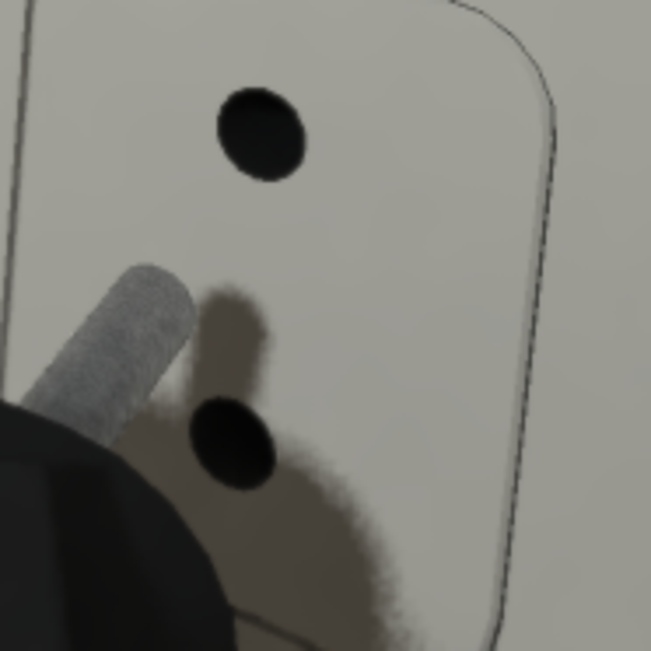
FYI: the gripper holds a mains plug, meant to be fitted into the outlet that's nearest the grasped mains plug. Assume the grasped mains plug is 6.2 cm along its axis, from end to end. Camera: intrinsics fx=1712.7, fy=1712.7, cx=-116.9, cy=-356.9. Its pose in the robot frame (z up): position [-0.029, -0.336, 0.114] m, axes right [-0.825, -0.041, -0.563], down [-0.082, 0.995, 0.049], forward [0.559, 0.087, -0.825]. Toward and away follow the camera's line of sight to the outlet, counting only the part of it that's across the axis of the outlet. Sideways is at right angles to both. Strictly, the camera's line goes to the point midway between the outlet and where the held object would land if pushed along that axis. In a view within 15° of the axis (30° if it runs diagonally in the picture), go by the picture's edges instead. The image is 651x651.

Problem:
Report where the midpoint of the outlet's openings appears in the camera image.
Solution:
(246, 290)
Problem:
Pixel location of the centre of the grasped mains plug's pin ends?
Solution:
(150, 459)
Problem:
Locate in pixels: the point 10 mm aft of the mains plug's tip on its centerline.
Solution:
(67, 585)
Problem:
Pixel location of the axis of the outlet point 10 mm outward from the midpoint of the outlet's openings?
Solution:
(174, 357)
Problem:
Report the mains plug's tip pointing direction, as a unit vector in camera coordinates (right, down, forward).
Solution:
[0.52, -0.20, 0.83]
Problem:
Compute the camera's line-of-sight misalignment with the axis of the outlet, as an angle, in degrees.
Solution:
32 degrees
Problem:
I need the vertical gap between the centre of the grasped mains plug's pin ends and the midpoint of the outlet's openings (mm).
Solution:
13.5 mm
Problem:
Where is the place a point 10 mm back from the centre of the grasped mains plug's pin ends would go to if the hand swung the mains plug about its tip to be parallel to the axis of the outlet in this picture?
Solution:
(58, 552)
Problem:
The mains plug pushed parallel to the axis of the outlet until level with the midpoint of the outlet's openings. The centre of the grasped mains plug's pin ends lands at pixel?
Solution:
(250, 357)
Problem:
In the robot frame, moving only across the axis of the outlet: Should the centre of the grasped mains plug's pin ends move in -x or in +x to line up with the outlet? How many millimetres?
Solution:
+x, 0.5 mm
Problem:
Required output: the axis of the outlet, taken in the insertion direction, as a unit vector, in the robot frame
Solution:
[0.00, 0.00, -1.00]
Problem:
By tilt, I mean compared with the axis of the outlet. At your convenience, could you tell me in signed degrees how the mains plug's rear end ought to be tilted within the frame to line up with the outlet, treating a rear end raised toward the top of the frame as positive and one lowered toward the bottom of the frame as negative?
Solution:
+7°
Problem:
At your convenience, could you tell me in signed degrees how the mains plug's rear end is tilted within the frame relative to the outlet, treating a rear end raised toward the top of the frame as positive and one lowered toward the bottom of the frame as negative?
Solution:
-7°
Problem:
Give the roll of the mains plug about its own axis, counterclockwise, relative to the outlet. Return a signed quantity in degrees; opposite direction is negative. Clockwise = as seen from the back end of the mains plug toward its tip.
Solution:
-2
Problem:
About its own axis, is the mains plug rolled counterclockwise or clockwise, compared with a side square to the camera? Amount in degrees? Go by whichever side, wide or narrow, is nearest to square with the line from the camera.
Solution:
Counterclockwise, 24 degrees
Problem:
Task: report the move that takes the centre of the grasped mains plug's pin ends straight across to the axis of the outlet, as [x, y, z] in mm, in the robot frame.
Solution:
[0.5, -3.9, 0.0]
